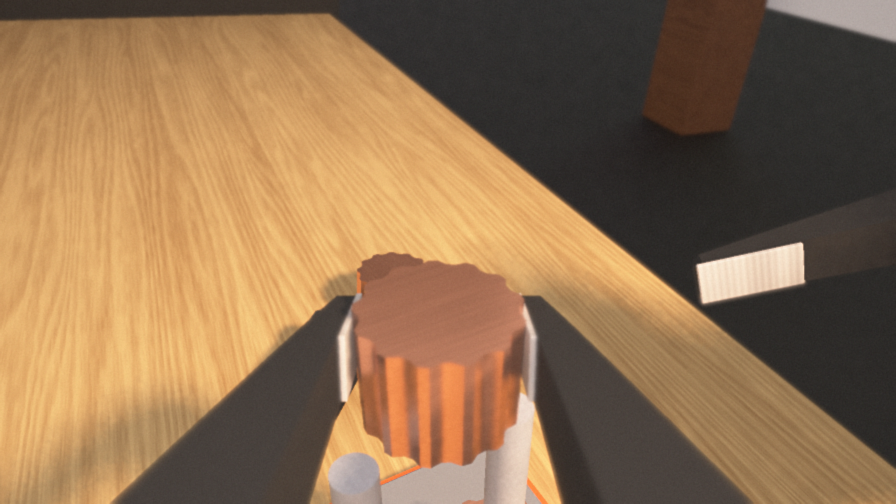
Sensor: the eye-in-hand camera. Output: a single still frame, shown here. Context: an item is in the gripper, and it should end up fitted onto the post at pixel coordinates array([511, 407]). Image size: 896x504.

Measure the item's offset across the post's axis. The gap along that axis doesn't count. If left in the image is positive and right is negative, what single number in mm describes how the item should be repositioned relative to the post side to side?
-13 mm

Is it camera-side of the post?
Yes.

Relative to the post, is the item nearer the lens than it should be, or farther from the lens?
Nearer
